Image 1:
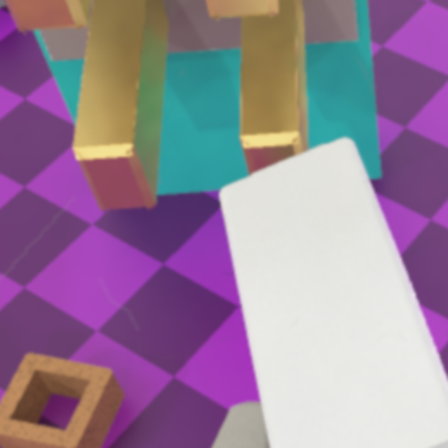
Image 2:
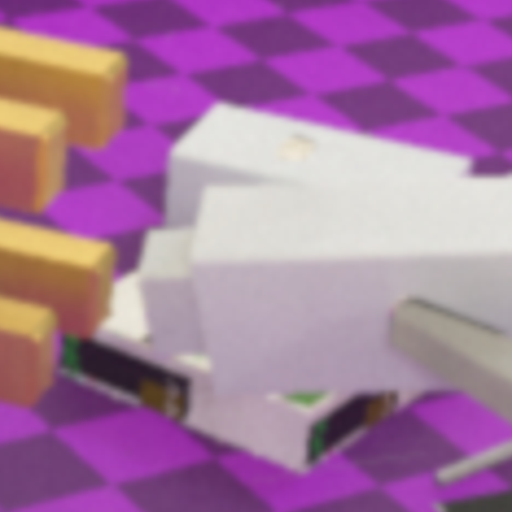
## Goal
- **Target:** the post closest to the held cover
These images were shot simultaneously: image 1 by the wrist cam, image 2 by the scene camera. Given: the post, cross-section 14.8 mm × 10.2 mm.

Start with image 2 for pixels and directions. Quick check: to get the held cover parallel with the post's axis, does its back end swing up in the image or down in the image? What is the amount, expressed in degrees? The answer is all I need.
down, 14°

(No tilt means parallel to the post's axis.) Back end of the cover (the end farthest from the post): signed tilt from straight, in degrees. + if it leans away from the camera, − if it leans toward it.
4°

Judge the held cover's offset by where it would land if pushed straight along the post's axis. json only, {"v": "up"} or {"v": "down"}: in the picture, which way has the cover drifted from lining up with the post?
{"v": "up"}

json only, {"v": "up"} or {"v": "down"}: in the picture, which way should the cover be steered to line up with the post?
{"v": "down"}

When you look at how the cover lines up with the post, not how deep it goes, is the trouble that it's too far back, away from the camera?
Yes

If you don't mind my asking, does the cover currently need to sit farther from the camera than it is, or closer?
closer

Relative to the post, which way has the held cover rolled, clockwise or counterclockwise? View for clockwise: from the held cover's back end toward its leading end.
counterclockwise

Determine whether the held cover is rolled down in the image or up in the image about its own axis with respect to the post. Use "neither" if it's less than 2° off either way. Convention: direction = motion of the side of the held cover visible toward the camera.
down

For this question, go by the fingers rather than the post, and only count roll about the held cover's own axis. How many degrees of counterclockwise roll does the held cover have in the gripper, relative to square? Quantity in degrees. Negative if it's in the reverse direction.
16
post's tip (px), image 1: [276, 172]
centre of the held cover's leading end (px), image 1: [309, 202]
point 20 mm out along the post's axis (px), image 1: [277, 260]
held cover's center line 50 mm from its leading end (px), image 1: [372, 408]
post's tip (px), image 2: [105, 293]
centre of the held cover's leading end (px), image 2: [151, 293]
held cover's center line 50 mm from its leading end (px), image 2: [426, 285]
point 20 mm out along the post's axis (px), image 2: [211, 317]
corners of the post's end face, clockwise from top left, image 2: [117, 248], [113, 316], [94, 337], [98, 269]
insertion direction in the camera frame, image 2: [-0.96, -0.22, 0.20]
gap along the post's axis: 6.7 mm
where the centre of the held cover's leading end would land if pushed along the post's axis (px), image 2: [116, 285]
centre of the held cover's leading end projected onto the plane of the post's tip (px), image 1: [308, 174]

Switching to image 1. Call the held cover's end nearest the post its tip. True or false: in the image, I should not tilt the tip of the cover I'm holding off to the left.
True

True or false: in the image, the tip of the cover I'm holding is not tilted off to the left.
False
